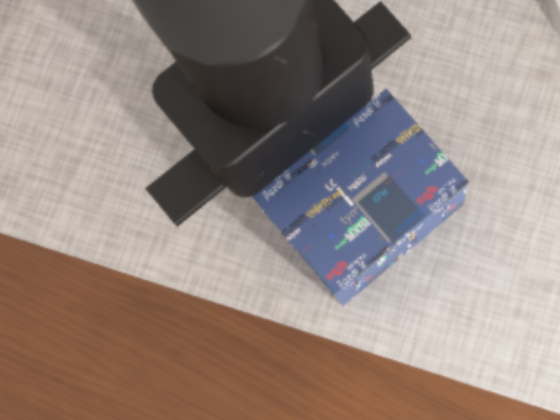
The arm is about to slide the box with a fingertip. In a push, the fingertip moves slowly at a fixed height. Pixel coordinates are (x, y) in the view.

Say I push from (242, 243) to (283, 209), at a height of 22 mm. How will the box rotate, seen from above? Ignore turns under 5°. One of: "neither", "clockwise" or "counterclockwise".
clockwise
